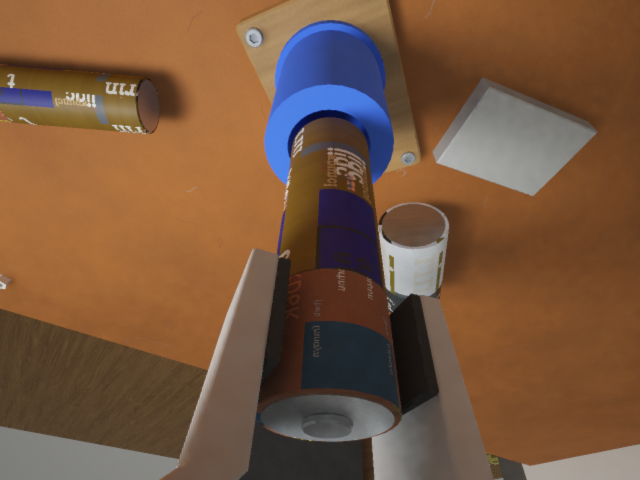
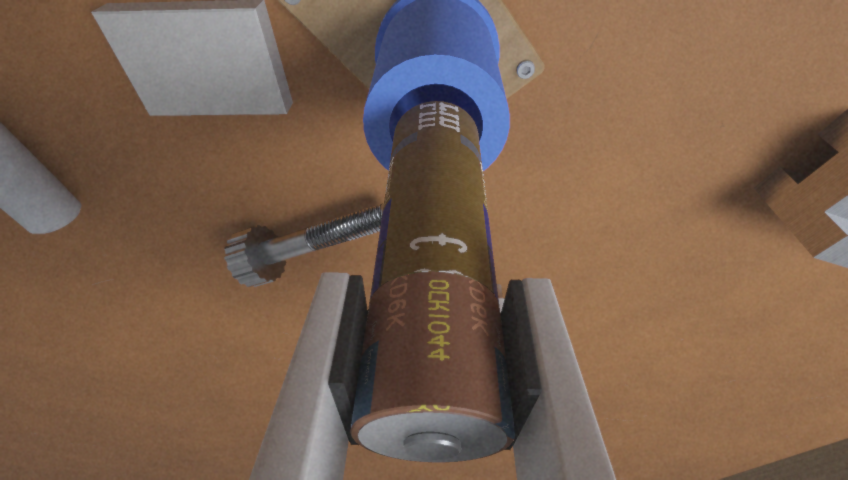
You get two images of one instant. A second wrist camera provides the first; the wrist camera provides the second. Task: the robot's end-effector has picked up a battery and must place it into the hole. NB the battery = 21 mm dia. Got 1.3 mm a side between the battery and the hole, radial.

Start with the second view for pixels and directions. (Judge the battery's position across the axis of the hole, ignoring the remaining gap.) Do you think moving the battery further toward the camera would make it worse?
No
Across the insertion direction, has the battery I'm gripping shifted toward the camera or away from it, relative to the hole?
It has shifted away from the camera.
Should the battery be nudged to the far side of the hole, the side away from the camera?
No
